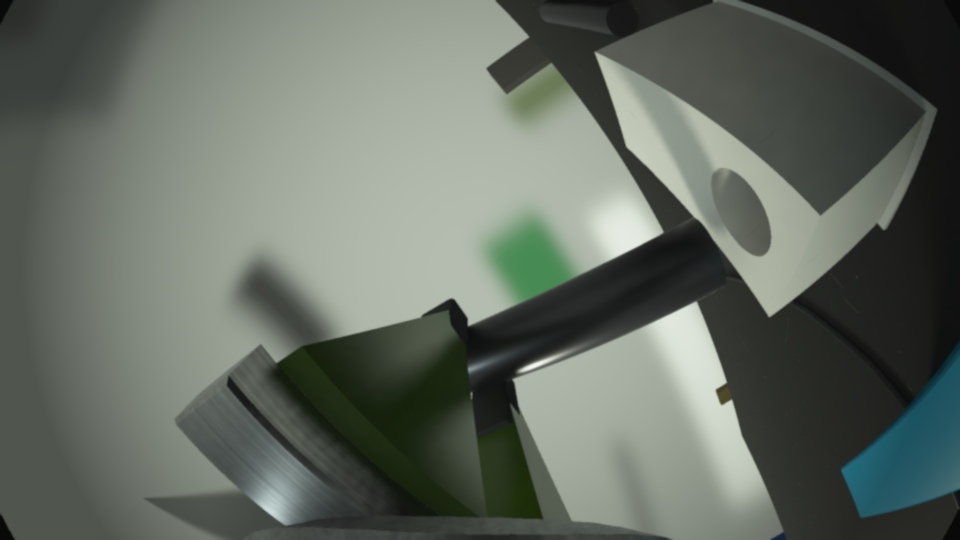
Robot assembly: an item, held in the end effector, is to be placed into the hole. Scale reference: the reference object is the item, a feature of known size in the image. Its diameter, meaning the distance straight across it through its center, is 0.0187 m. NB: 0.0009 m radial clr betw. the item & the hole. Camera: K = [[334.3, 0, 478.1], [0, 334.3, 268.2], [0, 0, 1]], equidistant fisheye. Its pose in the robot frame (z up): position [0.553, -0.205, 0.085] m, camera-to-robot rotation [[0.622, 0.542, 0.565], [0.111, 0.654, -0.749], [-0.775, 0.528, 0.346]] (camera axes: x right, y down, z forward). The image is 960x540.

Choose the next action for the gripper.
Tilt the item's tail end 3° down in the image and 6° toward the camera, pivoting on its tip. Move the item 3.7 mm up in the image and 15.0 mm toward the camera. Then guide it straight in.
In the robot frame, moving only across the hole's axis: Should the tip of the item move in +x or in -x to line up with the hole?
-x
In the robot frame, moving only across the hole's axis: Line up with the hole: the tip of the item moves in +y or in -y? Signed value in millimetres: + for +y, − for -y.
5.8
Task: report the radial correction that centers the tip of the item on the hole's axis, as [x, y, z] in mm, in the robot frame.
[-14.2, 5.8, -1.8]
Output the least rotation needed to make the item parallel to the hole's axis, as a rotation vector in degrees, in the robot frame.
[-6, -3, -1]
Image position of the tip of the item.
(708, 252)
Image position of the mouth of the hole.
(739, 212)
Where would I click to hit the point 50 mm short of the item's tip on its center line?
(534, 334)
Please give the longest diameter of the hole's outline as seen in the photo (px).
98 px
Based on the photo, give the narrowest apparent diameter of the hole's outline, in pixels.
43 px
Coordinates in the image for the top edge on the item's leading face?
(691, 218)
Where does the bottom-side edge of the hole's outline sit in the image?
(762, 255)
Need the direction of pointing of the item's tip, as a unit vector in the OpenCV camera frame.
[0.82, -0.43, -0.38]
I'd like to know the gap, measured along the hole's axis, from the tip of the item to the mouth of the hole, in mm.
5.6 mm
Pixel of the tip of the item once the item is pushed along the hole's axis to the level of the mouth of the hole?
(725, 241)
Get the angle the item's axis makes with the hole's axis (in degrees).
7°
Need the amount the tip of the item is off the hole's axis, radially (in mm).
15.4 mm
